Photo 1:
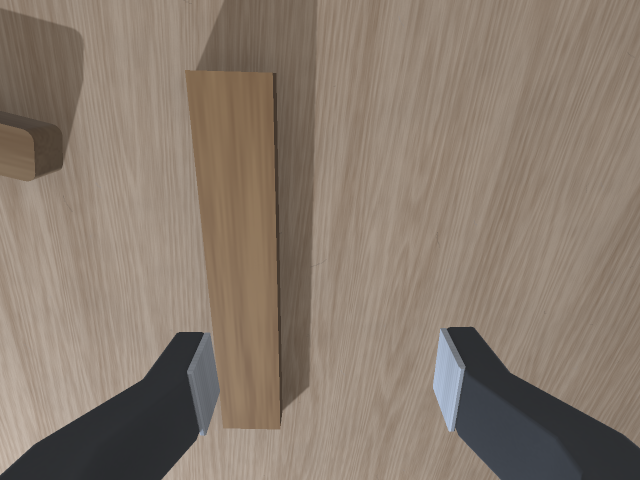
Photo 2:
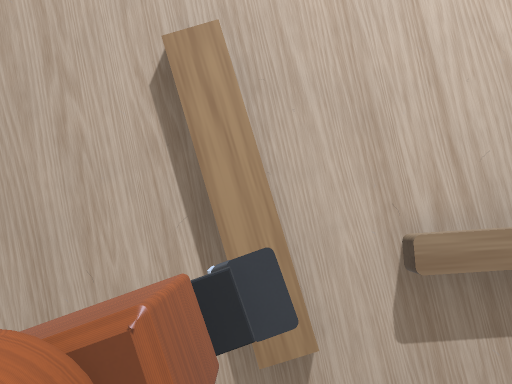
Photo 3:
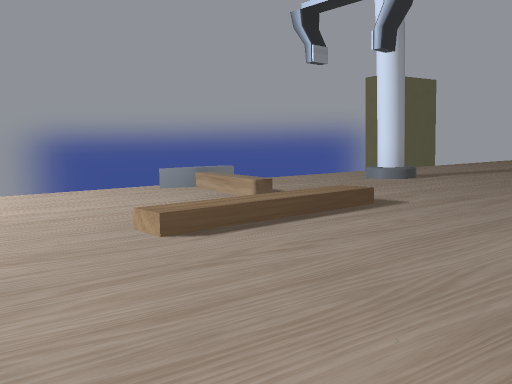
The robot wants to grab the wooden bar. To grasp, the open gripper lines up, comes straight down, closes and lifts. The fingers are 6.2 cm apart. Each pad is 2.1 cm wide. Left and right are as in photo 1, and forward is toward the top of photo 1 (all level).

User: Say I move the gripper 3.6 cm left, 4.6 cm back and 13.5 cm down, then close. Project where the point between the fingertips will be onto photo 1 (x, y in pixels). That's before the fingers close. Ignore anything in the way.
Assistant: (267, 273)

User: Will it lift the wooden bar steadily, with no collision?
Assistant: No

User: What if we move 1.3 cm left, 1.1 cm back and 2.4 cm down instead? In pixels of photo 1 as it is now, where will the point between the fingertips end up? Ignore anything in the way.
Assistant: (287, 338)

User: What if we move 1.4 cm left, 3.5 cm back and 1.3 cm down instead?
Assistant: (284, 411)
